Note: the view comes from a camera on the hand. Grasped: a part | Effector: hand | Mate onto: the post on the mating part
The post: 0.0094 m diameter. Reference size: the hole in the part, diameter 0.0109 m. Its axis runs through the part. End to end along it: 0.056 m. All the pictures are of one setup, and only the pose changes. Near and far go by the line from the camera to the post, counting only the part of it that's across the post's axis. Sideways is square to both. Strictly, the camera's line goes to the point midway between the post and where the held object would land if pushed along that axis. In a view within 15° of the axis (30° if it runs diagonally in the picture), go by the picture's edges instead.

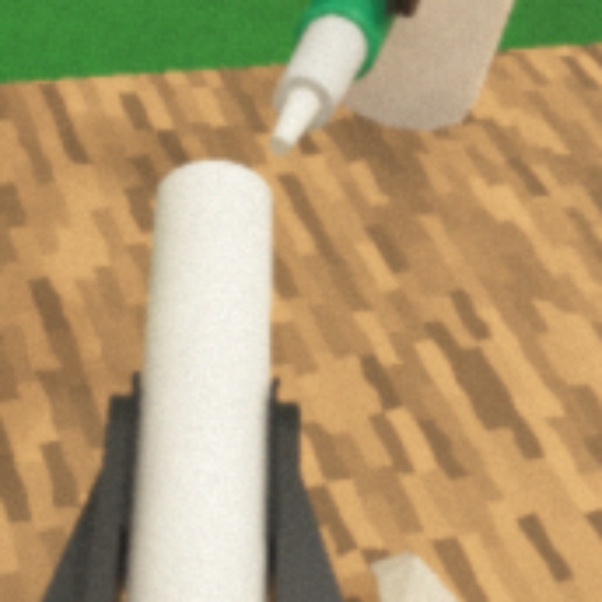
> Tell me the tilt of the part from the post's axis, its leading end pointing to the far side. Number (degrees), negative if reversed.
-7
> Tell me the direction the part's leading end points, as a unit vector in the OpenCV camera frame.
[0.05, -0.86, 0.51]
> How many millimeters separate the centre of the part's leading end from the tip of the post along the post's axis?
23 mm

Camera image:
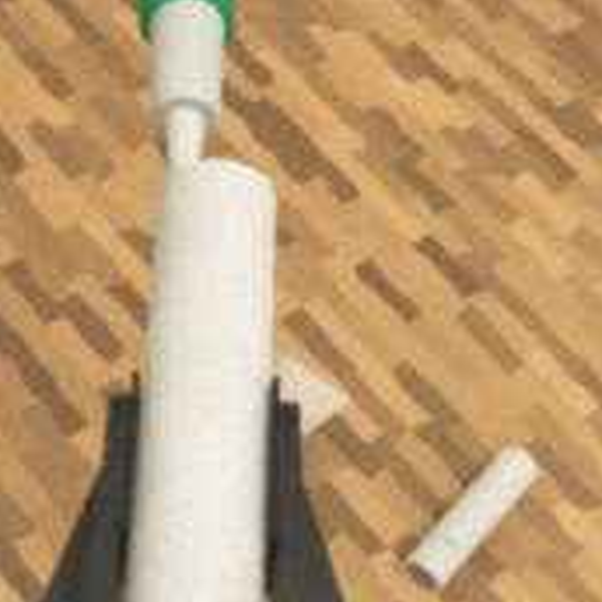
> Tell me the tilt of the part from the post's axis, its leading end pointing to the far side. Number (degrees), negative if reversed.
-1
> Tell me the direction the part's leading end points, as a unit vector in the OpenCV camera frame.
[0.07, -0.86, 0.50]
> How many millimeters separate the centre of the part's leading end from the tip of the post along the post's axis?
2 mm

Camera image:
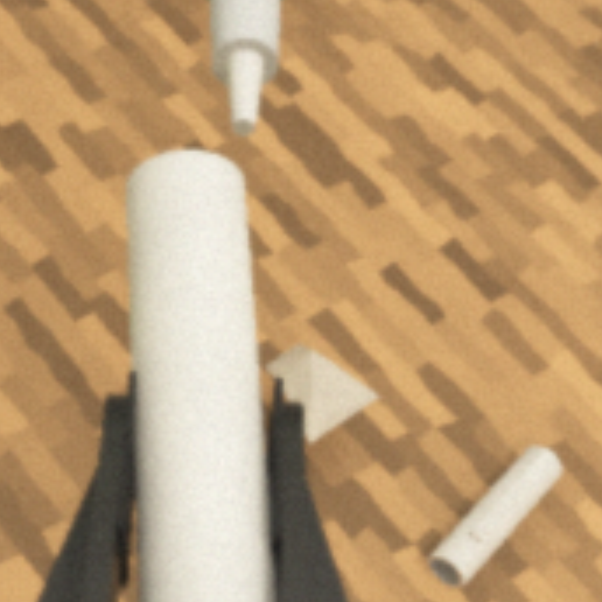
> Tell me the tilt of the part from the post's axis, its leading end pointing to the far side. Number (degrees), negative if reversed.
-7
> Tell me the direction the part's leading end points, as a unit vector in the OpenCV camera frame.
[-0.04, -0.90, 0.42]
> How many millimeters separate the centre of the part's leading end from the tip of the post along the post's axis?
12 mm

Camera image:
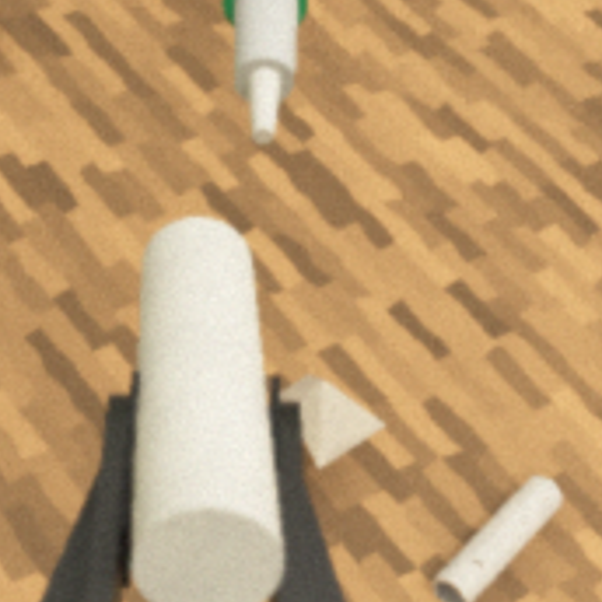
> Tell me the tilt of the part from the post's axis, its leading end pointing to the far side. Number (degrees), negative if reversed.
19
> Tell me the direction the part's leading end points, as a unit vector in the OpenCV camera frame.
[0.00, -0.59, 0.81]
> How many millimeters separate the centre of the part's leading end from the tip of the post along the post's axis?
25 mm

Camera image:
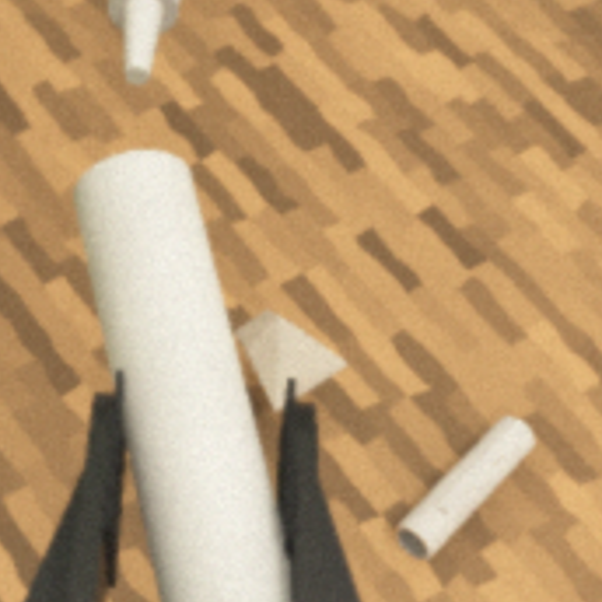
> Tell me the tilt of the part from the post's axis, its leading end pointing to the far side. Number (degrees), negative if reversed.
-6
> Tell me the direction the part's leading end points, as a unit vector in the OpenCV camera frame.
[-0.20, -0.90, 0.39]
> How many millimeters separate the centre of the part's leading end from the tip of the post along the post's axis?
12 mm

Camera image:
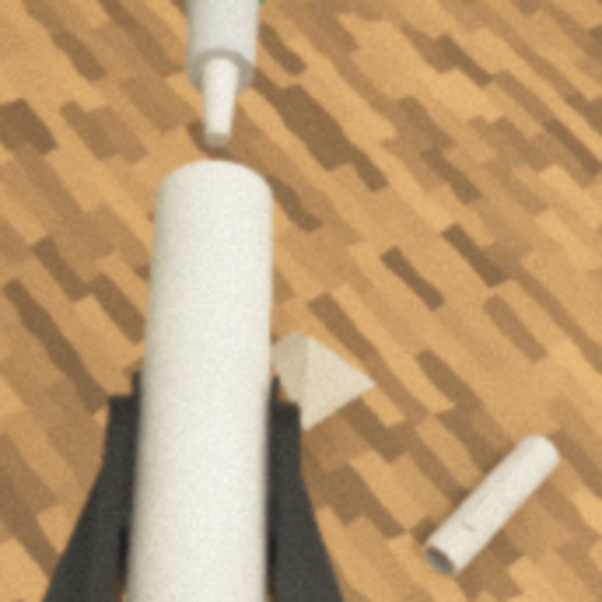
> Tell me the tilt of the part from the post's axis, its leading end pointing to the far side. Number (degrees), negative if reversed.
0
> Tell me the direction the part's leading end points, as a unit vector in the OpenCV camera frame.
[0.05, -0.86, 0.51]
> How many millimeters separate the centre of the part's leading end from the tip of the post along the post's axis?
10 mm

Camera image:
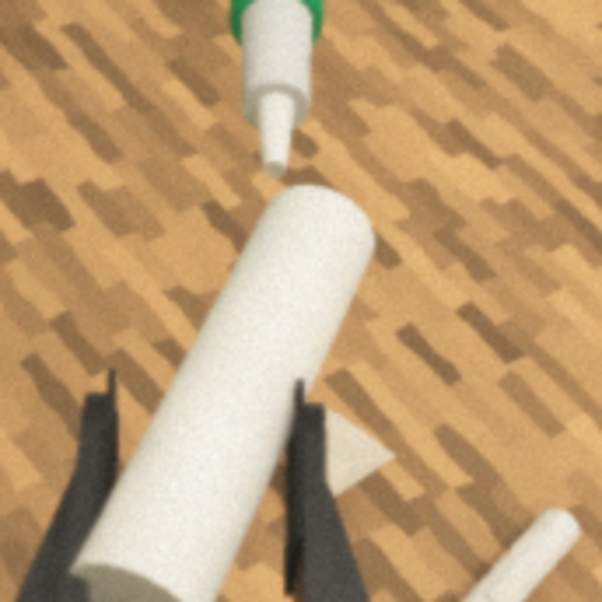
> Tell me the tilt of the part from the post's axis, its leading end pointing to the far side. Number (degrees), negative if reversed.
4
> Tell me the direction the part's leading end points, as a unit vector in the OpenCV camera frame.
[0.38, -0.73, 0.56]
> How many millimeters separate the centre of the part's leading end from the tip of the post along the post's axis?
9 mm

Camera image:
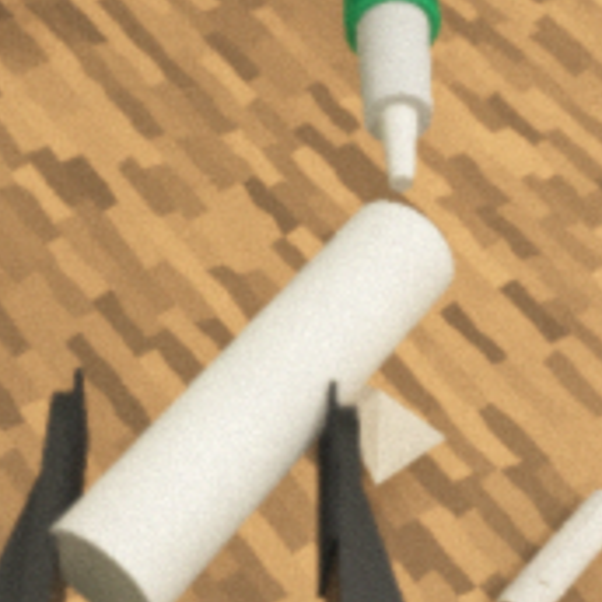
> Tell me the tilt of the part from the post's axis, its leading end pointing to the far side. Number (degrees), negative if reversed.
9
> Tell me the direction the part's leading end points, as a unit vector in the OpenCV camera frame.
[0.61, -0.64, 0.46]
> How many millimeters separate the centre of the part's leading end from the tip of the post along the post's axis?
11 mm
